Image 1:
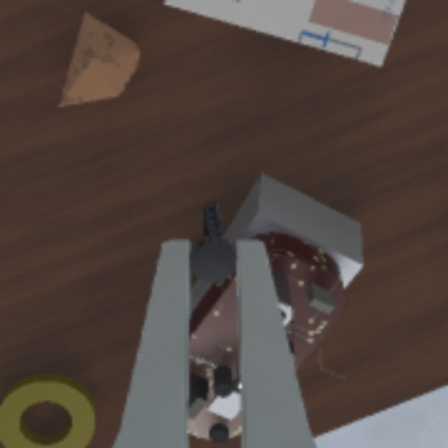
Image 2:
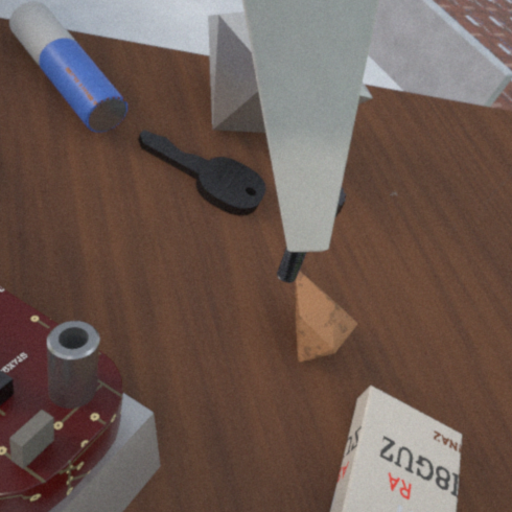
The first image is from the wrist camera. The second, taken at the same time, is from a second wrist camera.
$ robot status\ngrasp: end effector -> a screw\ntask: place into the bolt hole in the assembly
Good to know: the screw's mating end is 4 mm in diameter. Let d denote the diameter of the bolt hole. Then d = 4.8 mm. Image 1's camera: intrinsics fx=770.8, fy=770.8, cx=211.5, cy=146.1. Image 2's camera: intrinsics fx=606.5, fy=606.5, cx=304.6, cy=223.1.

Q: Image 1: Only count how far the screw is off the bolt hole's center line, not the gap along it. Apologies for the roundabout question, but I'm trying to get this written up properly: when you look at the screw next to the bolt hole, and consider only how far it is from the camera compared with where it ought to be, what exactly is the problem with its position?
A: It's too close to the camera
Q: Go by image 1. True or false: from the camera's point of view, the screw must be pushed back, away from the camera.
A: True
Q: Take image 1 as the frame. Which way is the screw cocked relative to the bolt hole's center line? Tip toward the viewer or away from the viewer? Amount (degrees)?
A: away, 3 deg
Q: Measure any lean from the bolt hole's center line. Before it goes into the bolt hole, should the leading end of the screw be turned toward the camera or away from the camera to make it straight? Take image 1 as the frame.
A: toward
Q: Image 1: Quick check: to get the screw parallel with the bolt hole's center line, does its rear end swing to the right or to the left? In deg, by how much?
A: left, 1 deg
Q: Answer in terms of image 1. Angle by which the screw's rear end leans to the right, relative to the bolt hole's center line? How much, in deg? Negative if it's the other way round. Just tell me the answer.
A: 1
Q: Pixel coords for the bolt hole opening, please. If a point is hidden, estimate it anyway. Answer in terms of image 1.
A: (276, 315)
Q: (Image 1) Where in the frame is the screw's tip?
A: (211, 209)
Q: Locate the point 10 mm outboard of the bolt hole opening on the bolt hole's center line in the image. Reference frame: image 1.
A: (279, 343)
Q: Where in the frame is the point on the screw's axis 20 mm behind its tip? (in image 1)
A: (213, 259)
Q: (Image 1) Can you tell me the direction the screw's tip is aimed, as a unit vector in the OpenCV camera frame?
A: [-0.01, -0.42, 0.91]
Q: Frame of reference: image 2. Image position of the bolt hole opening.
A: (73, 338)
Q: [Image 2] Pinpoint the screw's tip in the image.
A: (286, 276)
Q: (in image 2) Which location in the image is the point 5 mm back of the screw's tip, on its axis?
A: (293, 257)
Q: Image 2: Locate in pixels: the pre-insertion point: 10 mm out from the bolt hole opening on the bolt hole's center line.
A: (74, 296)
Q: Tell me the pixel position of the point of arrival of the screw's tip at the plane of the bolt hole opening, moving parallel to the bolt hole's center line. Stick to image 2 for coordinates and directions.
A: (280, 297)
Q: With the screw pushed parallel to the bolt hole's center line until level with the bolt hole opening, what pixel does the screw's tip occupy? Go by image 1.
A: (212, 195)
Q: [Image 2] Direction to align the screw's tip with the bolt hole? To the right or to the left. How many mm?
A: left, 35 mm
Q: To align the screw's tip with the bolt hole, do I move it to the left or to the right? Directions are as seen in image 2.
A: left
